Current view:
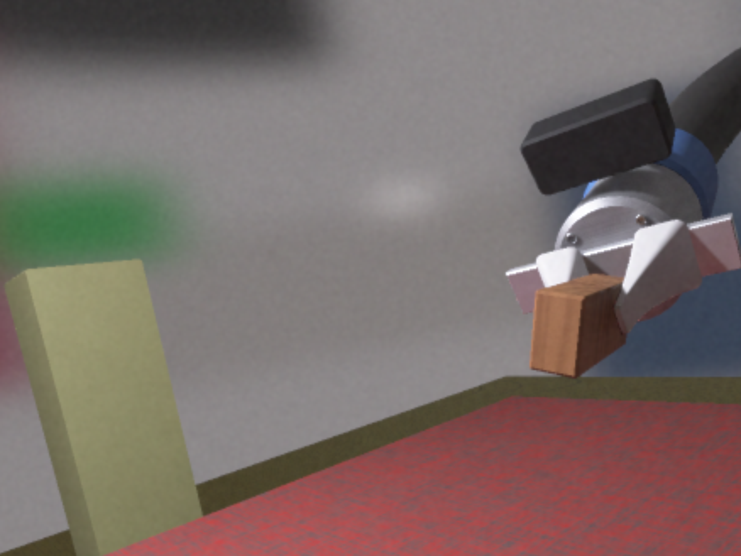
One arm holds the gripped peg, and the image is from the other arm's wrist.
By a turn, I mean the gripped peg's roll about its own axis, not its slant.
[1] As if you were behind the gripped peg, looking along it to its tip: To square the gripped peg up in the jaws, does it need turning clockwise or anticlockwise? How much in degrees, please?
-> Clockwise, 20 degrees
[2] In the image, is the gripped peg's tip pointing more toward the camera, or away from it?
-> Toward
